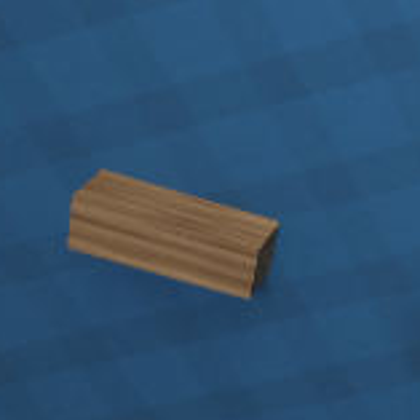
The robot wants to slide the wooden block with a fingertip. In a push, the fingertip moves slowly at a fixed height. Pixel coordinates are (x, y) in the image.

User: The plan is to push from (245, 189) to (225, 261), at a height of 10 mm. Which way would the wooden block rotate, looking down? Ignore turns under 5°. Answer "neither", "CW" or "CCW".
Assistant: CW
